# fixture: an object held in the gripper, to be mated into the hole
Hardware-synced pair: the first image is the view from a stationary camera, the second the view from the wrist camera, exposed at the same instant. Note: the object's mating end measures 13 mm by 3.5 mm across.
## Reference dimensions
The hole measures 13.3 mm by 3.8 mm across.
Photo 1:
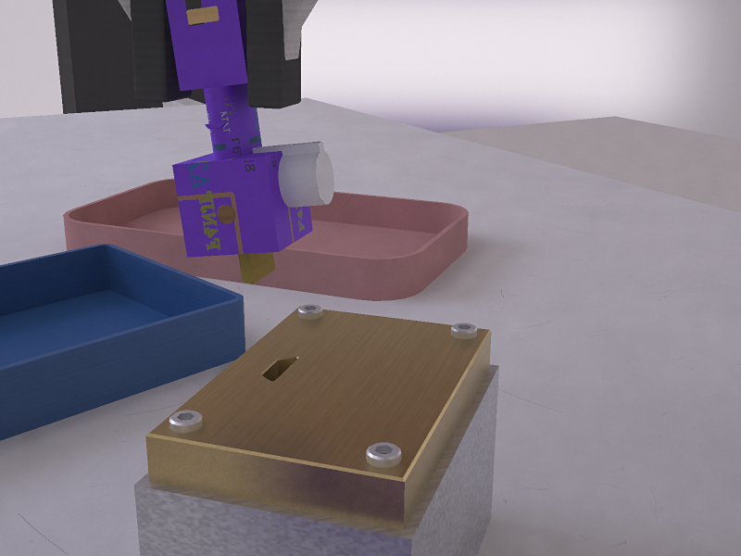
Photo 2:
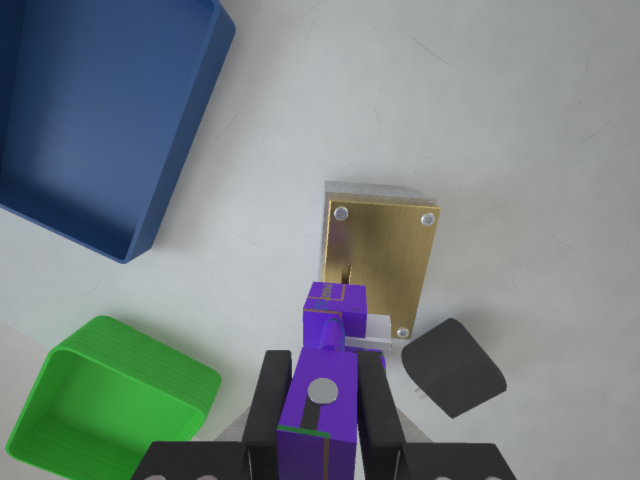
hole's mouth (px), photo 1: [278, 367]
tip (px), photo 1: [257, 277]
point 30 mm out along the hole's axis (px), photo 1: [274, 234]
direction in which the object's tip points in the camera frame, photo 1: [0.11, 0.97, 0.23]
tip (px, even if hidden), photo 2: [339, 298]
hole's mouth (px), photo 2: [345, 277]
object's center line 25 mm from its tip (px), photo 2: [333, 336]
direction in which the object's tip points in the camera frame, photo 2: [0.14, -0.29, 0.95]
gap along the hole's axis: 20.0 mm
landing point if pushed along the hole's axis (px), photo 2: [336, 275]
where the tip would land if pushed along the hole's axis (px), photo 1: [260, 363]

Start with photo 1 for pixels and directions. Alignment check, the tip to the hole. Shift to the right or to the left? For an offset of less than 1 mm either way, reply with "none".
right

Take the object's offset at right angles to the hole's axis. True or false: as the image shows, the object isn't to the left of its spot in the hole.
False

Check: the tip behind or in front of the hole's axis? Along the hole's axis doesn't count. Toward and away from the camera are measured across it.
behind

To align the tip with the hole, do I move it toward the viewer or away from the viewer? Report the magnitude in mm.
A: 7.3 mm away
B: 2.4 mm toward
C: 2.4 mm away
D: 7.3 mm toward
B

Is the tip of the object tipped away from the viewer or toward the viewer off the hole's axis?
toward

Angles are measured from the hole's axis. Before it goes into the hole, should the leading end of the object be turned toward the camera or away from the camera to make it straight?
away

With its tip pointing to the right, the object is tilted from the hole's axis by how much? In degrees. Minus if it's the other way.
6

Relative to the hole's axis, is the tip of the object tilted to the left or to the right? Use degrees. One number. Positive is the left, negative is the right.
-6

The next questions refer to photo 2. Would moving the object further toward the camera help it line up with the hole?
No

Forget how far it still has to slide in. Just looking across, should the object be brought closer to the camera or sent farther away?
farther away
